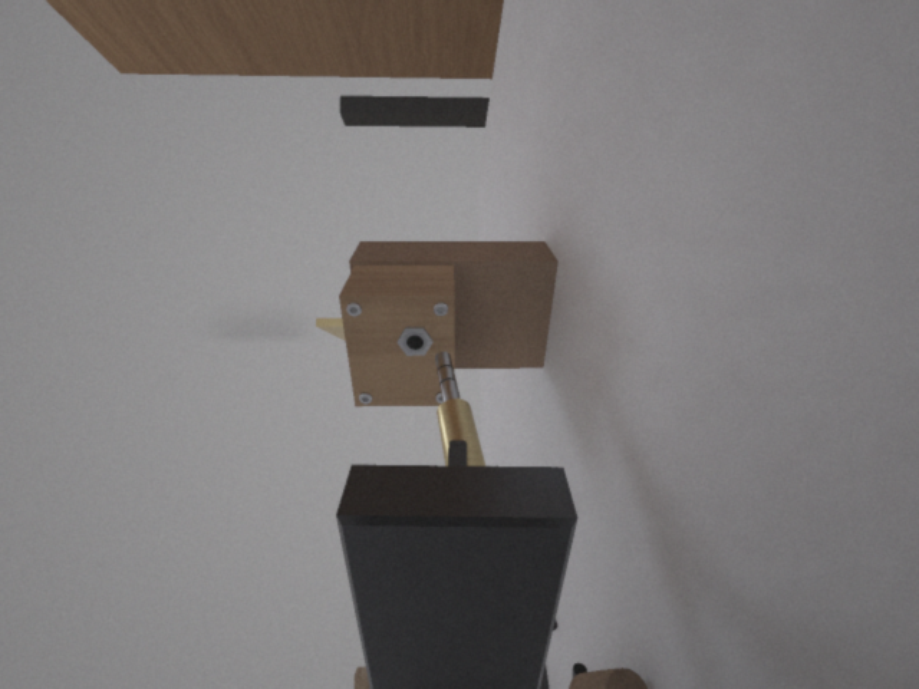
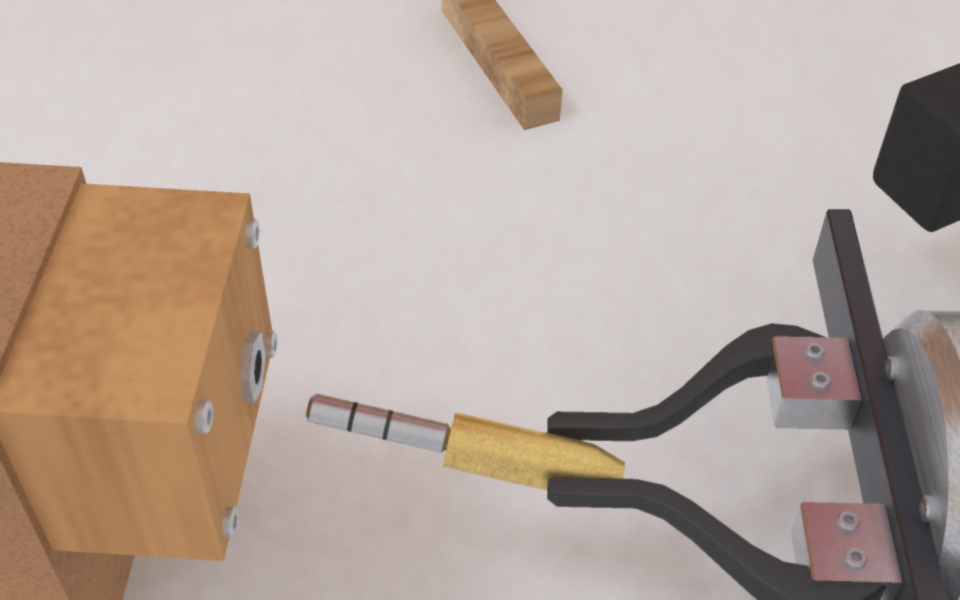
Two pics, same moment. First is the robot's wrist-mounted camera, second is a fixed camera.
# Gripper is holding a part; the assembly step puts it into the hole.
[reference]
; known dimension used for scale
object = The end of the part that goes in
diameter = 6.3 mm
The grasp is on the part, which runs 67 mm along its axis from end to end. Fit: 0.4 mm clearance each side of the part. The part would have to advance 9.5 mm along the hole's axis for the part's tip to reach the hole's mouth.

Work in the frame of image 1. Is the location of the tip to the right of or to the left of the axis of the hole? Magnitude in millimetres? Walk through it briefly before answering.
Tip at [442, 356], hole at [415, 342]
Gap along the axis ≈ 9.5 mm
Pushed straight in, it lands at [442, 344]
Its miss has a component of 27.6 px to the right
Scale that way ≈ 2.43 px/mm
Offset = 27.6 / 2.43 = 11.4 mm
Final answer: Right, 11.4 mm
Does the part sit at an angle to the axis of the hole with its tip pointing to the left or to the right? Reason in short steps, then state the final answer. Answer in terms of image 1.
Tip at [442, 356]
30 mm back along its center line: [454, 411]
If it were straight, that would be at [441, 404]
The difference has a component of 12.7 px to the right
At about 2.97 px/mm, that's 12.7 / 2.97 = 4.3 mm
Its tail end leans asin(4.3 / 30) = 8° that way, so its tip points to the left
Final answer: Left
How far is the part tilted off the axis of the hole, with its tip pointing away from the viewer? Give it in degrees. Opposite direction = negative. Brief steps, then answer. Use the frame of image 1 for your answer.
If it were straight, the part would be seen about 33° from end-on
It's seen about 39° from end-on
Its tail end leans 39 - 33 = 6° away from the viewer, so its tip points toward the viewer
Final answer: -6
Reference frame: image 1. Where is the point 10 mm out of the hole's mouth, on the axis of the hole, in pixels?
[413, 355]
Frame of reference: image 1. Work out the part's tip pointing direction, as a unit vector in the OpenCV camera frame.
[-0.16, -0.60, 0.79]
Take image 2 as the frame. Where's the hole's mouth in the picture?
[257, 366]
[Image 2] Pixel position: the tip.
[308, 406]
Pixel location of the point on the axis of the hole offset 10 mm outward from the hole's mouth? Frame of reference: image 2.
[307, 370]
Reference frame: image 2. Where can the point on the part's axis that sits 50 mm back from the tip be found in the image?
[541, 460]
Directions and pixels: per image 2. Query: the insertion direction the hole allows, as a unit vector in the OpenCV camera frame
[-1.00, -0.06, 0.02]
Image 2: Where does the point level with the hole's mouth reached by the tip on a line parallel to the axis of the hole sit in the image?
[263, 403]
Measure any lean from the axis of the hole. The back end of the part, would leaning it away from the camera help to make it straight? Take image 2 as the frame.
No
